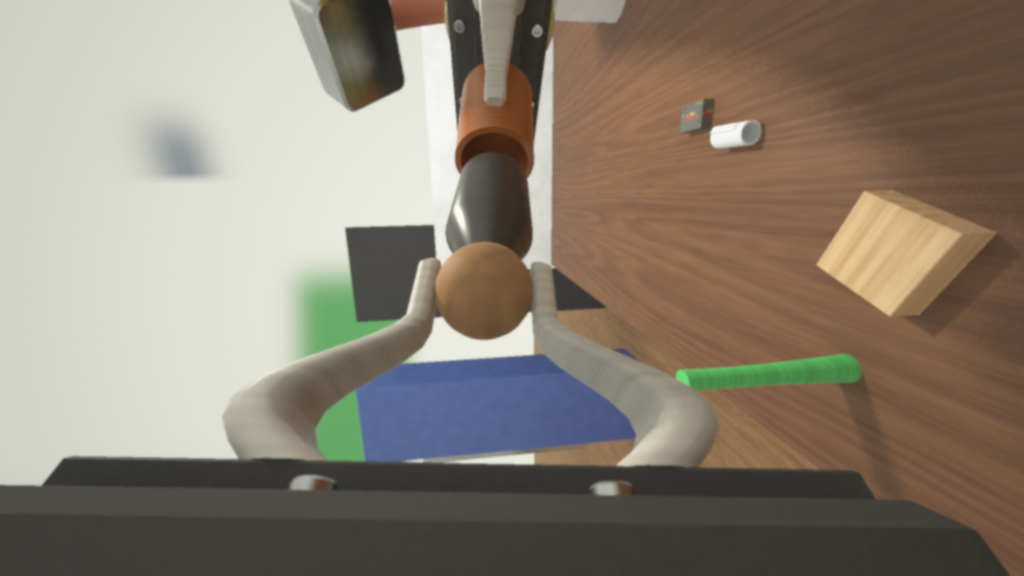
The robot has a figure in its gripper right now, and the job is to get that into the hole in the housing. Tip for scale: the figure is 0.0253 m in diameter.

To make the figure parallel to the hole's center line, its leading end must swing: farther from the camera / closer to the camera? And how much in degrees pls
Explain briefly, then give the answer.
If it were straight, the figure would be seen about 43° from end-on
It's seen about 23° from end-on
Its rear end leans 43 - 23 = 20° closer to the camera, so its leading end points farther from the camera
Final answer: closer, 20°
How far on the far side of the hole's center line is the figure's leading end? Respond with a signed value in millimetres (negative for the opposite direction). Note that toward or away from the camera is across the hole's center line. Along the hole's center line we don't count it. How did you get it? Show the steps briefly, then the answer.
Leading end at (493, 186), hole at (494, 162)
Gap along the axis ≈ 13.4 mm
Pushed straight in, it lands at (494, 161)
Its miss has a component of 0.7 px closer to the camera
Scale that way ≈ 2.11 px/mm
Offset = 0.7 / 2.11 = 0.3 mm
Final answer: -0.3
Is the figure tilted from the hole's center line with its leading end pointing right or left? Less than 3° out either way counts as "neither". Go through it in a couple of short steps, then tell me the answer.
Leading end at (493, 186)
50 mm back along its center line: (486, 264)
If it were straight, that would be at (488, 308)
The difference has a component of 3.1 px left
At about 3.65 px/mm, that's 3.1 / 3.65 = 0.8 mm
Its rear end leans asin(0.8 / 50) = 1° that way, so its leading end points right
Final answer: neither
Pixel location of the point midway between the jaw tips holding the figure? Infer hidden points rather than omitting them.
(486, 268)
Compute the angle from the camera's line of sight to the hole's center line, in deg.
40°
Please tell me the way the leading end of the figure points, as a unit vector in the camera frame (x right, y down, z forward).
[0.01, -0.62, 0.79]
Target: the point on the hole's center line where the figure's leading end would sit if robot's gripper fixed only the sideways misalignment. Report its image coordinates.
(493, 187)
